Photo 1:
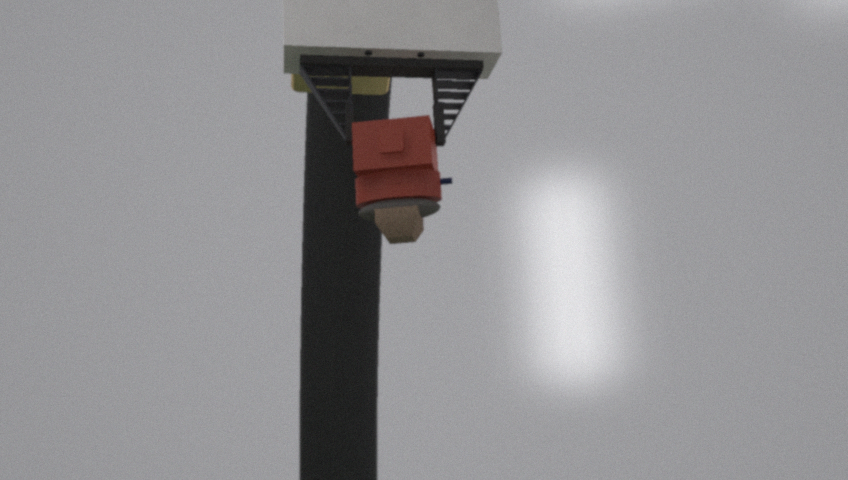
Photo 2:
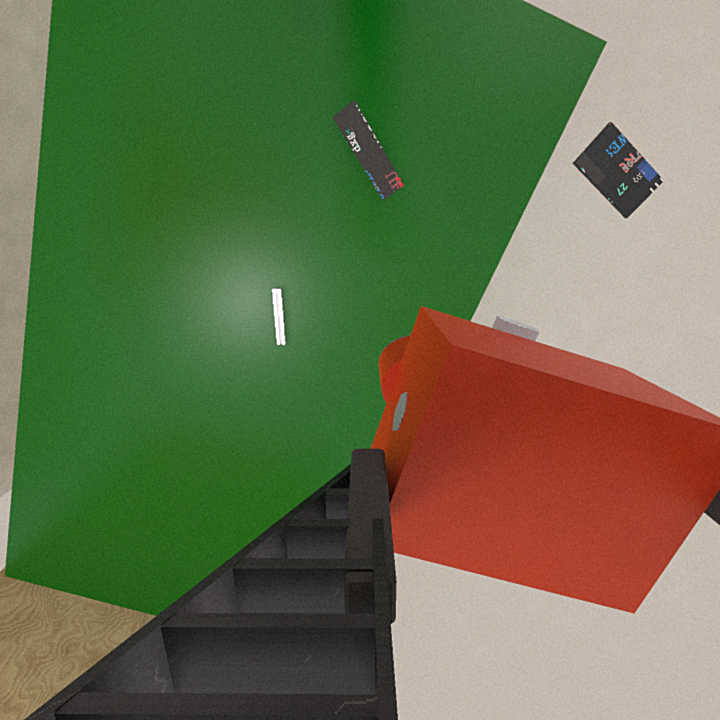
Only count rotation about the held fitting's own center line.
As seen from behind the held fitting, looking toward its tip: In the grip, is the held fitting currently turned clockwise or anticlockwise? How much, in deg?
17.2° clockwise
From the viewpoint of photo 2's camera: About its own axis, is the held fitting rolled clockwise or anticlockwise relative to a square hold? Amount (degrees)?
17.2° clockwise
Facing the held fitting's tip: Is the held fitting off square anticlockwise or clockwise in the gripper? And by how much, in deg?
17.2° anticlockwise
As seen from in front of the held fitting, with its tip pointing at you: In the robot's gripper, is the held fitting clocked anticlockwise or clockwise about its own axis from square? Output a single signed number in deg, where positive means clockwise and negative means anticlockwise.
-17.2
